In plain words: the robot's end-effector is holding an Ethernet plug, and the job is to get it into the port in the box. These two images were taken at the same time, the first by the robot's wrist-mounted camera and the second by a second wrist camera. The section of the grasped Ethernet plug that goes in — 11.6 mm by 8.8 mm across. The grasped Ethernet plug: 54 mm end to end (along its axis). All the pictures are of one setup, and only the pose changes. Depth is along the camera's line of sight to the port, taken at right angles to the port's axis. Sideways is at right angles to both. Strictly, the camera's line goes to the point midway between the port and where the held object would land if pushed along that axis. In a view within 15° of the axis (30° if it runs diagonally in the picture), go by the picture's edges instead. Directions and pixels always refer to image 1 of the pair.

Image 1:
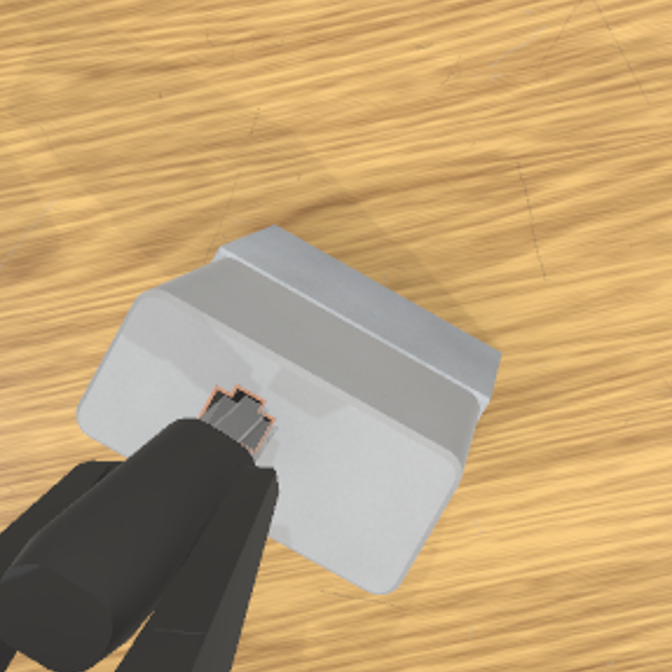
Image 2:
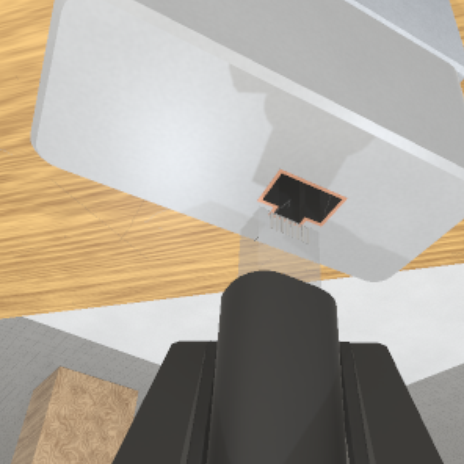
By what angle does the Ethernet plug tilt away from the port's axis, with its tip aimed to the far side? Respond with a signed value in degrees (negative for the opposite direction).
-2
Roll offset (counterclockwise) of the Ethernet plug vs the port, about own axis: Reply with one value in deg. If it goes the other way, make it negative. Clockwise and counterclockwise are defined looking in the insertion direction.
-3
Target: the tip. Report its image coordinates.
[242, 425]
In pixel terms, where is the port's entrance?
[235, 420]

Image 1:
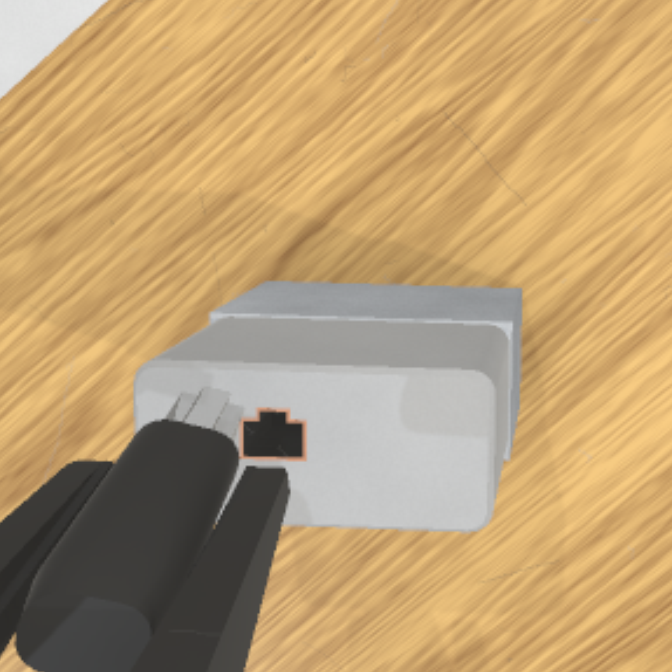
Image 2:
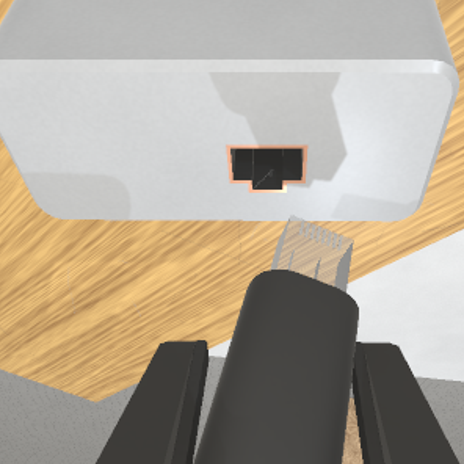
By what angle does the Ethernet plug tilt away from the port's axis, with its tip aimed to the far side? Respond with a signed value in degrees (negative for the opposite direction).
3
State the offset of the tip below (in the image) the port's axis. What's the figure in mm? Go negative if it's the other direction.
-12.0
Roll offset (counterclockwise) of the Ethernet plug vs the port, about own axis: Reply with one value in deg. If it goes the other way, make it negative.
-19
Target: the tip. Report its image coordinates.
[209, 414]
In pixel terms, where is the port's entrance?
[273, 439]

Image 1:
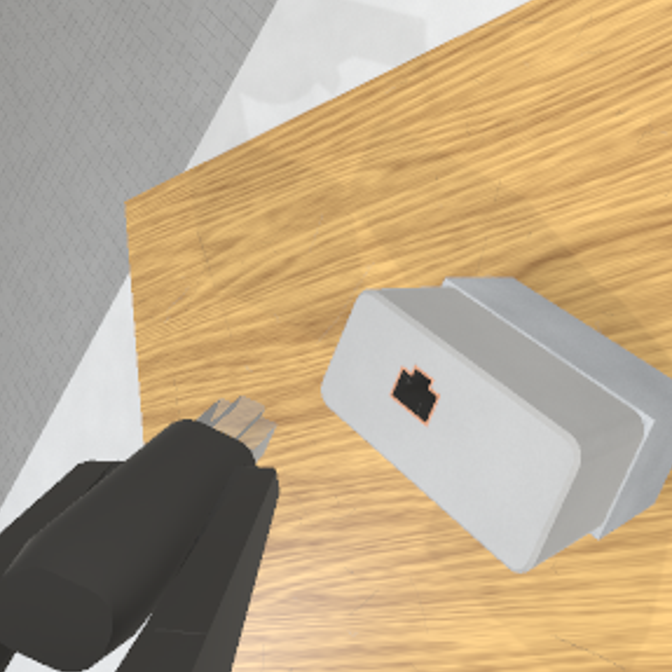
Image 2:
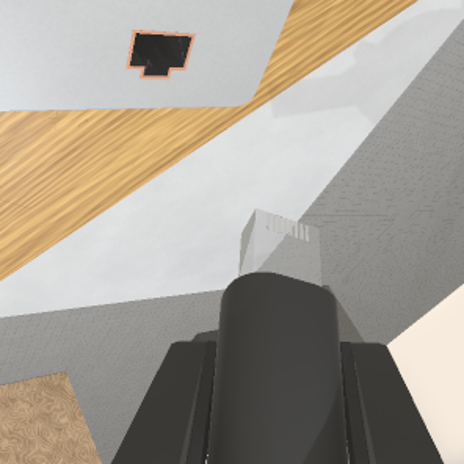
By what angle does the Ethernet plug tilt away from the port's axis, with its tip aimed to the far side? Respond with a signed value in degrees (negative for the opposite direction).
25
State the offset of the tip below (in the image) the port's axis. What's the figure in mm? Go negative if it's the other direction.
-1.1
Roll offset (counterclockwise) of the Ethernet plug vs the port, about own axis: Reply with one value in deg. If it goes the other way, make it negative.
-2
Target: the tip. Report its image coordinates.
[242, 425]
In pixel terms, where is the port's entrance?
[414, 395]

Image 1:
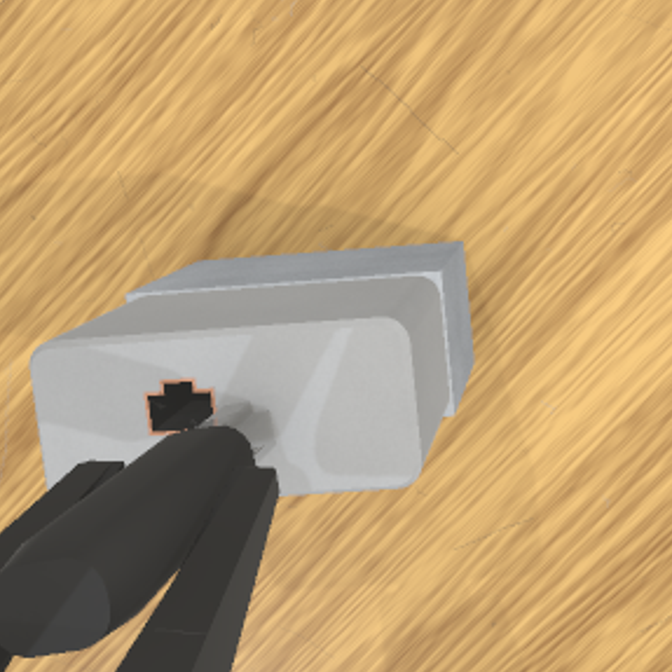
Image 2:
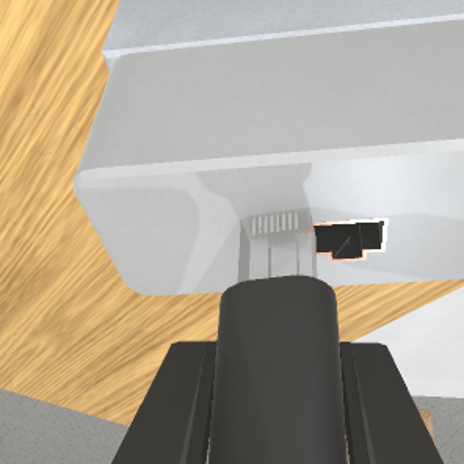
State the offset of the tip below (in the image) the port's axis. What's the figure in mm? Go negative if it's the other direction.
10.6
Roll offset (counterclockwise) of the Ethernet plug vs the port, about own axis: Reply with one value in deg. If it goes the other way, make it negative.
5
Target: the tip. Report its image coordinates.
[243, 431]
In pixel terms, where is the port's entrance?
[181, 411]
